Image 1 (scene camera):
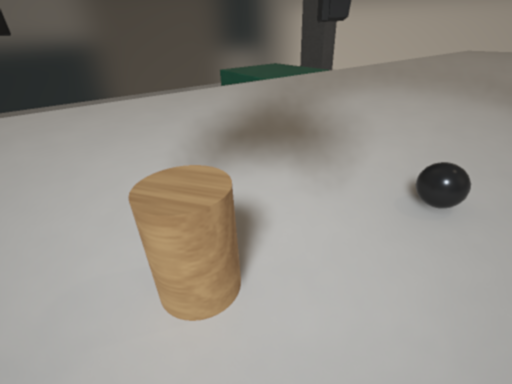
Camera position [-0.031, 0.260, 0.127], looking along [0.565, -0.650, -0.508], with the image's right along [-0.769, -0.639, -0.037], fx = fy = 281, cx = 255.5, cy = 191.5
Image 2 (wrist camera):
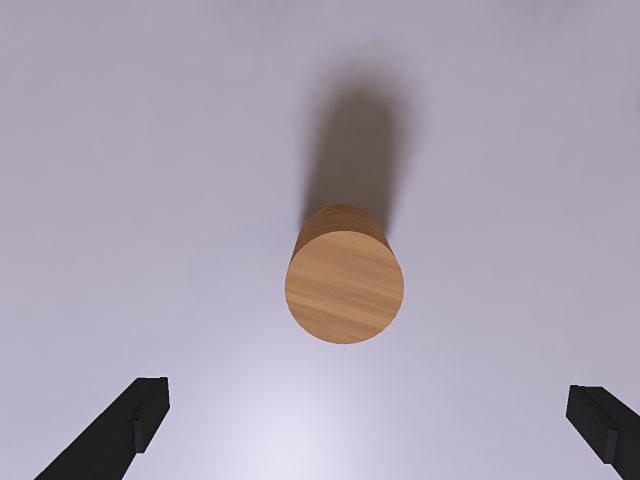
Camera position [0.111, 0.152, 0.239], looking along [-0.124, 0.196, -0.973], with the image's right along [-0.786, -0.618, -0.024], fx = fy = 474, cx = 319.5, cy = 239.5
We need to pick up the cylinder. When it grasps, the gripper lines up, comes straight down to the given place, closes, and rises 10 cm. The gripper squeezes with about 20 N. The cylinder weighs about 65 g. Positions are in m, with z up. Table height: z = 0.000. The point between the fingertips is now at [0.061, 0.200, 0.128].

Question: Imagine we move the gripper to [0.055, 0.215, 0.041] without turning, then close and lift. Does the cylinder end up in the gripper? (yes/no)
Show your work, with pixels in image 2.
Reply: Open fingertips: [225, 318] and [457, 322]
Their height above the table: 0.041 m
Way in: clear.
The fingers overlap it by 0.025 m from their tips.
They meet a corner or a slope.
That's too steep for friction to hold.
Answer: no

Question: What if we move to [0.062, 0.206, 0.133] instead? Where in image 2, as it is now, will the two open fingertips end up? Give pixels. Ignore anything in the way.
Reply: [145, 417] and [556, 426]

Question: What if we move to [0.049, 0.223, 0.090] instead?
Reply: [197, 398] and [493, 404]
